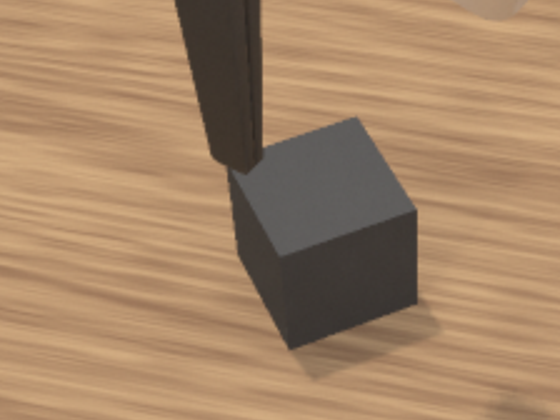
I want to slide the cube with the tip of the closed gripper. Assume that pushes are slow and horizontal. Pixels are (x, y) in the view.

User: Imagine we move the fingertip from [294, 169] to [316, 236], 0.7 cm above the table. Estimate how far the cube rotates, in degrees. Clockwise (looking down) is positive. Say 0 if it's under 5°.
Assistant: 0
